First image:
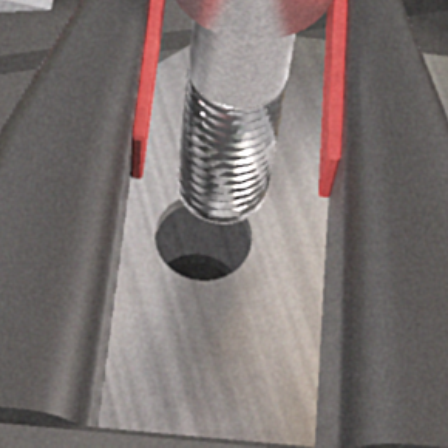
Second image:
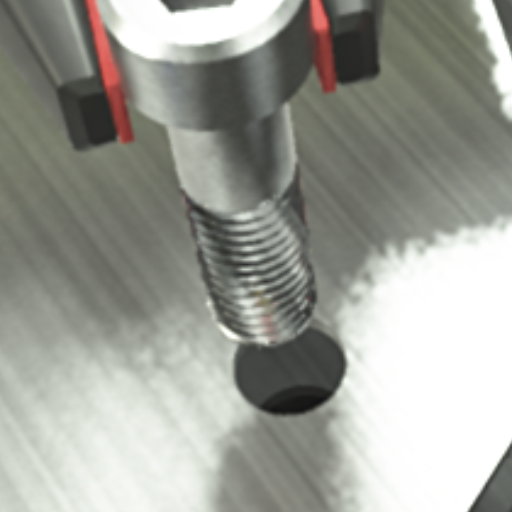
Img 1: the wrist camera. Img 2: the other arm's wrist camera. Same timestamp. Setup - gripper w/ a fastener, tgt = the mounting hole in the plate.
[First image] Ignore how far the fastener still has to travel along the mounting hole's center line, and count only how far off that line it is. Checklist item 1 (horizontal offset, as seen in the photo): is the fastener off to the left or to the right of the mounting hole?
Right
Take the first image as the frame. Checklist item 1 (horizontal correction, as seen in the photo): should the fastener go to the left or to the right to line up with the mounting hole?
Left
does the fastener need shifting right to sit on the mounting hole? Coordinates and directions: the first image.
no
